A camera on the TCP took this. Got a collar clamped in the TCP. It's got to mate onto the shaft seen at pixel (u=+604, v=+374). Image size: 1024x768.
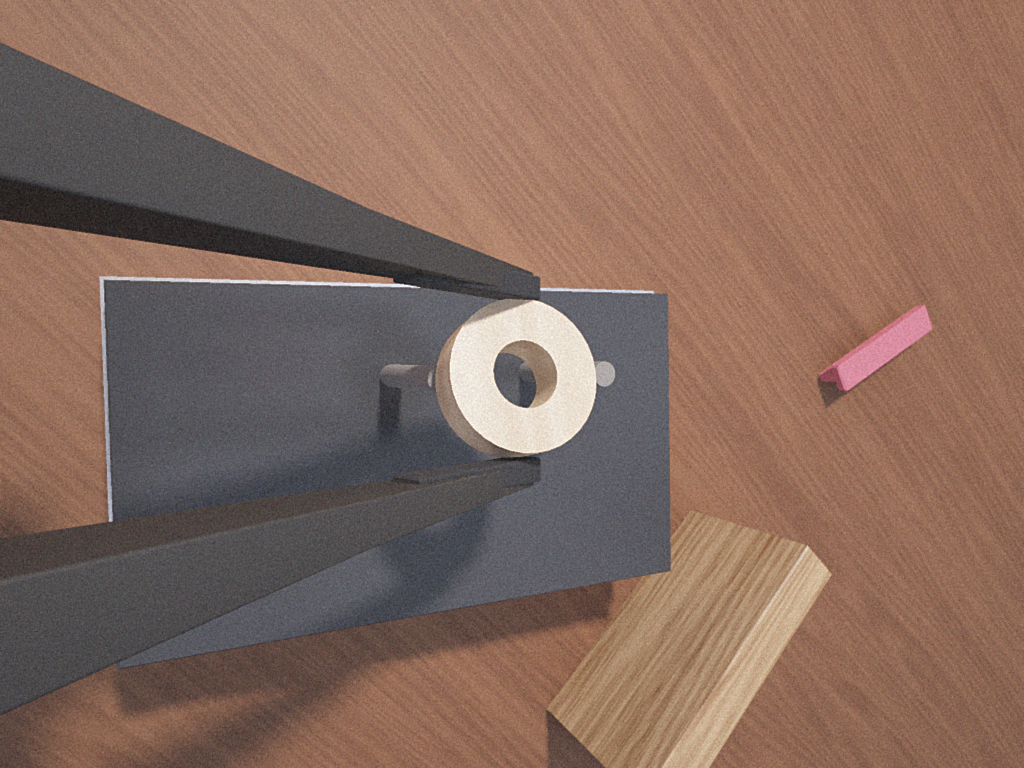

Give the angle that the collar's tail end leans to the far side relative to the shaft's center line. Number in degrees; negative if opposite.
-3

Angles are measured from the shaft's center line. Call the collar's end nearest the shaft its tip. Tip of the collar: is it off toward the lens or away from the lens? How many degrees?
Away from the lens, 3°

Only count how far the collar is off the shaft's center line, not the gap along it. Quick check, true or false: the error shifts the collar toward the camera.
True

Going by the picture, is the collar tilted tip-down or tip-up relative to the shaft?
tip-down

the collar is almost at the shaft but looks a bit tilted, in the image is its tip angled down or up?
its tip is angled down.

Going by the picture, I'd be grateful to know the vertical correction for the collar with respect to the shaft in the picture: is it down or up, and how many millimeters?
Up, 3.6 mm

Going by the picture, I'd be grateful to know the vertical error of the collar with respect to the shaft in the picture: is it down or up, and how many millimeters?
Down, 3.6 mm

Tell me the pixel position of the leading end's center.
[506, 384]

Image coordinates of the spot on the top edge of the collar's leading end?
[504, 313]

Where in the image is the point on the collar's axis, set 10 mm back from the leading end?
[523, 375]

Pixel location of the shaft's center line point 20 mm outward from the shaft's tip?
[653, 375]

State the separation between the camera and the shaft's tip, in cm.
17.3 cm

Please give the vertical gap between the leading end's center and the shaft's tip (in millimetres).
3.9

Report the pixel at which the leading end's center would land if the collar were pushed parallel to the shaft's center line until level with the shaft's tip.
[499, 383]

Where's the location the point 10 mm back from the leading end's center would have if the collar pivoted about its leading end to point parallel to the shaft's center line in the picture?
[525, 385]
